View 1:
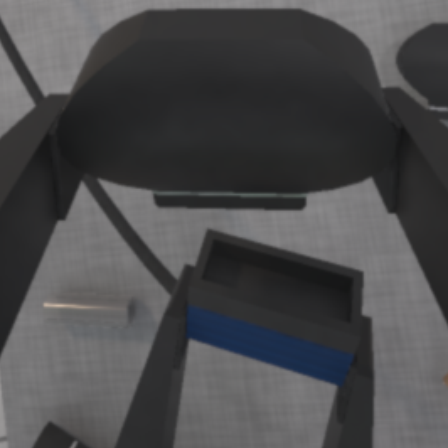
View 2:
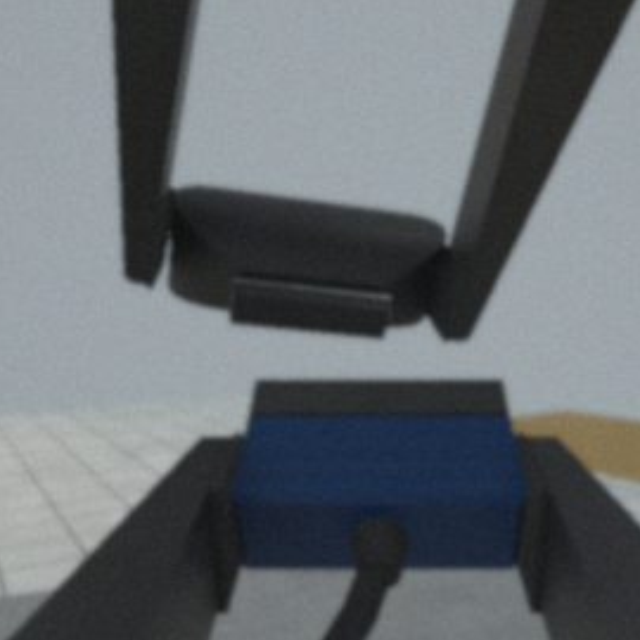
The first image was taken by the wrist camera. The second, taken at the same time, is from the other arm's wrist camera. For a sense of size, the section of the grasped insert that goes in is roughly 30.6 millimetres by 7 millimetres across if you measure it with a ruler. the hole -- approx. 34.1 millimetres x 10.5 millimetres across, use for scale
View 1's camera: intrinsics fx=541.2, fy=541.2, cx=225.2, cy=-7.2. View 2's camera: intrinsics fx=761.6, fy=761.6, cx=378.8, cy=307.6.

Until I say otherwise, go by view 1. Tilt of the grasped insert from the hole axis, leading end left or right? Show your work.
Leading end at (230, 195)
30 mm back along its center line: (224, 82)
If it were straight, that would be at (241, 88)
The difference has a component of 17.8 px left
At about 5.55 px/mm, that's 17.8 / 5.55 = 3.2 mm
Its tail end leans asin(3.2 / 30) = 6° that way, so its leading end points right
Answer: Right
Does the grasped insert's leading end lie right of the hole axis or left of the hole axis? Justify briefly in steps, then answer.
Leading end at (230, 195), hole at (278, 278)
Gap along the axis ≈ 26.2 mm
Pushed straight in, it lands at (223, 267)
Its miss has a component of 56.1 px left
Scale that way ≈ 4.34 px/mm
Offset = 56.1 / 4.34 = 12.9 mm
Answer: Left
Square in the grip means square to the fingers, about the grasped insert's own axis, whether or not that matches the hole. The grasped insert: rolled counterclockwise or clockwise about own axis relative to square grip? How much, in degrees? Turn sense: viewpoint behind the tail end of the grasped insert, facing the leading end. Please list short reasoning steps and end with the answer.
Across its leading end, its midline runs from (161, 194) to (300, 197)
Square in the fingers, that would run from (160, 198) to (300, 193)
So it's rolled about 4° clockwise
Answer: Clockwise, 4°
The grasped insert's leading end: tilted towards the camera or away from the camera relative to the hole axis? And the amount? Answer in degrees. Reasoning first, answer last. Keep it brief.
If it were straight, the grasped insert would be seen about 37° from end-on
It's seen about 40° from end-on
Its tail end leans 40 - 37 = 3° away from the camera, so its leading end points towards the camera
Answer: Towards, 3°
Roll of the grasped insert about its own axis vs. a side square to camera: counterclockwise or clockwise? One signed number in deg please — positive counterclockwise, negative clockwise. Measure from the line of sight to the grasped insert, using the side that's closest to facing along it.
-5
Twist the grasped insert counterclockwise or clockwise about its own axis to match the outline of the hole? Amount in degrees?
Clockwise, 11°
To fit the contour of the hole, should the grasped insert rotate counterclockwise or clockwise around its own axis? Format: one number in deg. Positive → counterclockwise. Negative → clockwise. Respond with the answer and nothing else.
-11
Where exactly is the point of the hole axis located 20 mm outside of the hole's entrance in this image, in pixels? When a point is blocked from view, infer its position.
(288, 225)
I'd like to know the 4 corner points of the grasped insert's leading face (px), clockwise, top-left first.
(163, 181), (299, 184), (301, 210), (158, 207)
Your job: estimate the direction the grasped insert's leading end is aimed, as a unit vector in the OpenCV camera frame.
[0.04, 0.87, 0.49]
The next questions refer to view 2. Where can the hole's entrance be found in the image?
(379, 415)
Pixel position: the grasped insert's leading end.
(311, 317)
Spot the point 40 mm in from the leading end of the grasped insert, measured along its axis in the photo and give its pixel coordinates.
(305, 224)
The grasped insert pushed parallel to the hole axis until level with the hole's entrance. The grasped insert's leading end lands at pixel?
(299, 410)
